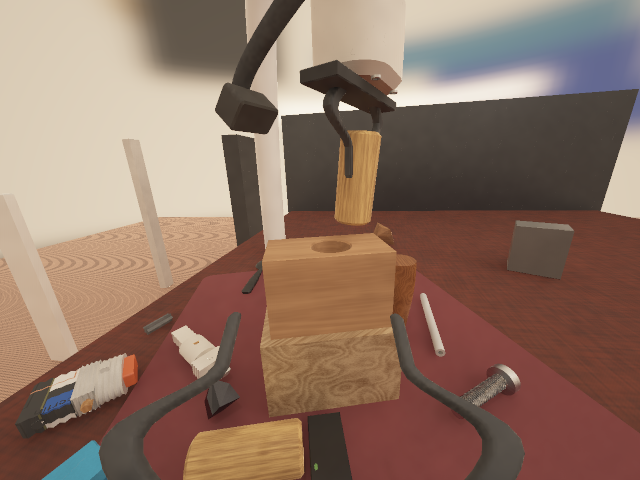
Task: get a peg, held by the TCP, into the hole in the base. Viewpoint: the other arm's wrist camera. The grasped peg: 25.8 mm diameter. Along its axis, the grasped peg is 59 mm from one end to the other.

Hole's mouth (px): [330, 245]
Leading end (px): [352, 221]
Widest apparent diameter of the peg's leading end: 30 px
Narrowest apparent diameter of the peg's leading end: 8 px
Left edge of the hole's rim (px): [311, 245]
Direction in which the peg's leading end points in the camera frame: [-0.05, 0.94, 0.33]
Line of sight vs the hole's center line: 71 deg
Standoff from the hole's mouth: 11.7 mm
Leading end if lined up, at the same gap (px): [330, 228]
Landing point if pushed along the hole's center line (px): [352, 236]

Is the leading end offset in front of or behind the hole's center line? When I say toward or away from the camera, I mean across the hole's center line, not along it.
Behind

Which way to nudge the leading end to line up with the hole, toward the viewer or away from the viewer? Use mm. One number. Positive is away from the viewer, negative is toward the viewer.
-19.4
